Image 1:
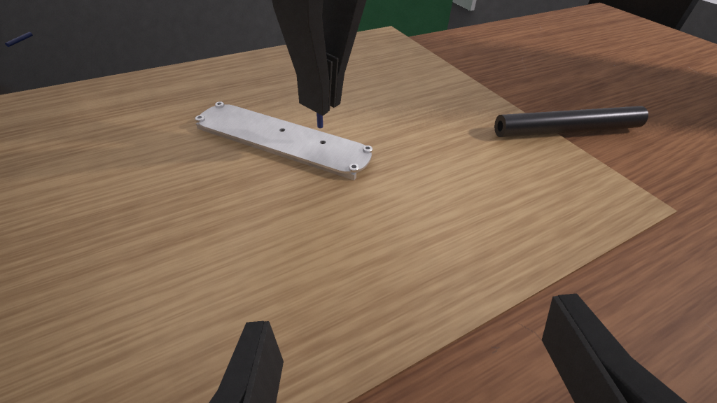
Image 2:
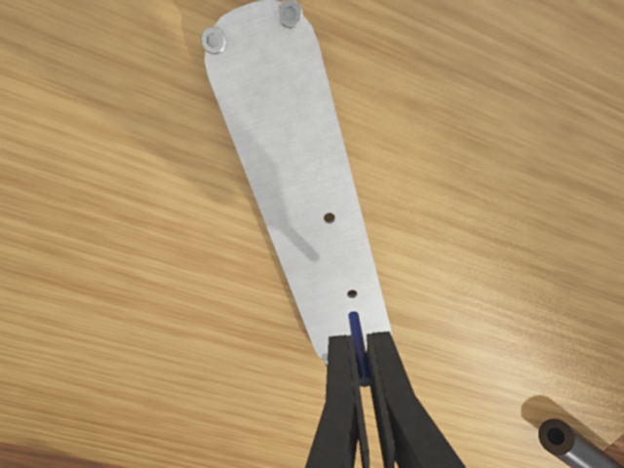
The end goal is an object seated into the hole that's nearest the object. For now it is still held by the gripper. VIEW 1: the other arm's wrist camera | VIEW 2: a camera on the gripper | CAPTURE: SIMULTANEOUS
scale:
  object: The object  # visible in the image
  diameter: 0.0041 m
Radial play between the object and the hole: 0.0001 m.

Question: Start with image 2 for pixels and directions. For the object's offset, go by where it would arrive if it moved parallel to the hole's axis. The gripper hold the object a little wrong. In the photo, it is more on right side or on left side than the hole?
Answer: Left side
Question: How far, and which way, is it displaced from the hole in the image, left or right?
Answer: 1 mm left
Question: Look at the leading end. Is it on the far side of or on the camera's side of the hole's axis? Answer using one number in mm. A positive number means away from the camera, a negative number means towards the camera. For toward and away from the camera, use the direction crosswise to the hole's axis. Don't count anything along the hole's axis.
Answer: -1
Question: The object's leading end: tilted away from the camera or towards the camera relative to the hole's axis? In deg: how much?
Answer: 0 degrees
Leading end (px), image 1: (320, 126)
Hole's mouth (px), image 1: (322, 142)
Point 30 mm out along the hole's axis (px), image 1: (320, 104)
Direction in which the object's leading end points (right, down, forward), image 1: [-0.03, 0.69, 0.72]
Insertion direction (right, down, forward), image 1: [-0.03, 0.69, 0.72]
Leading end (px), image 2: (353, 315)
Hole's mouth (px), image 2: (352, 294)
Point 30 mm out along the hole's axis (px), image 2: (362, 351)
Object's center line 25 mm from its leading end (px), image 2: (363, 371)
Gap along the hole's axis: 13 mm
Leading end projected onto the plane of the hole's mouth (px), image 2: (349, 293)
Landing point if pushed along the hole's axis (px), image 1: (321, 142)
